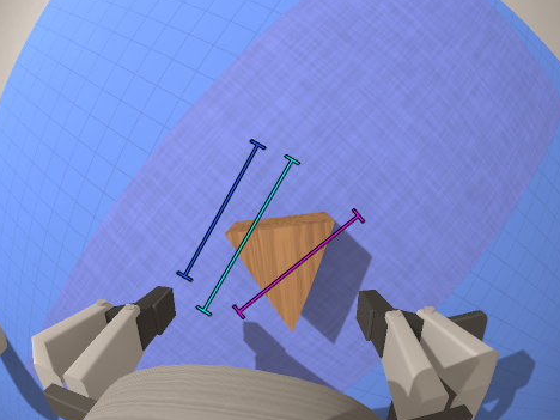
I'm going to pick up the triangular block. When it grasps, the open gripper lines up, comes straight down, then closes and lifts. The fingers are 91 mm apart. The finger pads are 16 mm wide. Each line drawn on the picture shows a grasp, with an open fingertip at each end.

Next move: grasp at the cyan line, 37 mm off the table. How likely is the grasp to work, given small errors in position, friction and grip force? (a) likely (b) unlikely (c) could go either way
b
